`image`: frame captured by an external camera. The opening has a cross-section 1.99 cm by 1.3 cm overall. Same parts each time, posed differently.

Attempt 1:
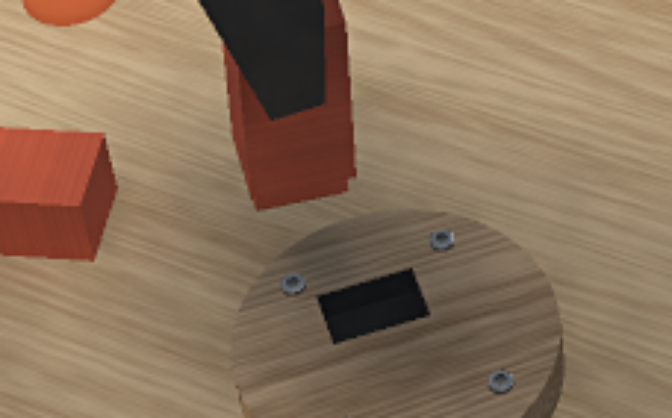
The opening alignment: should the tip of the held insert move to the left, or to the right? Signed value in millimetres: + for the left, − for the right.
-10.5
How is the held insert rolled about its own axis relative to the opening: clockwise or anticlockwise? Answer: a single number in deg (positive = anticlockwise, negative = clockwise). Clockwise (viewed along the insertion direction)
-2
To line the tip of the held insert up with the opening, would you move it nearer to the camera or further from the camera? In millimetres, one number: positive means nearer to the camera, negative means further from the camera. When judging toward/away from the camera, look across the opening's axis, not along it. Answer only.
8.8
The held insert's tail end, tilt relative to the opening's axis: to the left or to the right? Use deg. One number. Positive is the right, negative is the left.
4
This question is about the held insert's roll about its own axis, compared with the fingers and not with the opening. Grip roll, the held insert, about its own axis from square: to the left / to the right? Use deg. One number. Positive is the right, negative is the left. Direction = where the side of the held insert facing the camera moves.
-1

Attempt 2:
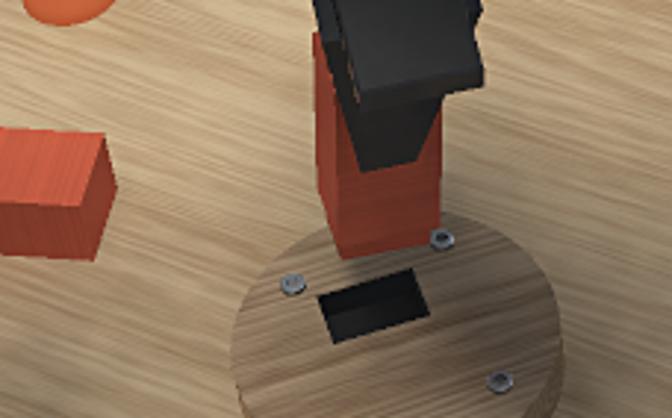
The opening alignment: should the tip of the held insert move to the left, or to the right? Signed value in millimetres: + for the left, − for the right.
3.3
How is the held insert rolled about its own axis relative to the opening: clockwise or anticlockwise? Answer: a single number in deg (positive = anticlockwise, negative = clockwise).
-1
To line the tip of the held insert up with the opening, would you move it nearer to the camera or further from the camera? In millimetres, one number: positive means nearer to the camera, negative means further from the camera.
7.0
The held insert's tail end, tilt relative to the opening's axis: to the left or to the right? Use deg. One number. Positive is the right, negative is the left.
6
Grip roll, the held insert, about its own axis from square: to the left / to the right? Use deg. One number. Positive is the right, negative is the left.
2
